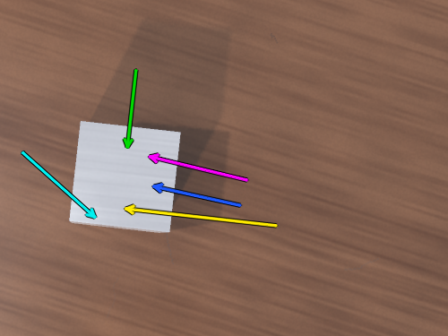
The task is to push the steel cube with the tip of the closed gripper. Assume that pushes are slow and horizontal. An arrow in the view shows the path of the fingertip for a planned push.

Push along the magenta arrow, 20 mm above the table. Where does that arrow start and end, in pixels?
From (246, 180) to (150, 156)

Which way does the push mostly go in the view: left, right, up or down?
left

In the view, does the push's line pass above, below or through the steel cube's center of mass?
Above it

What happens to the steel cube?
It slides, and turns counterclockwise by about 20° (seen from above).
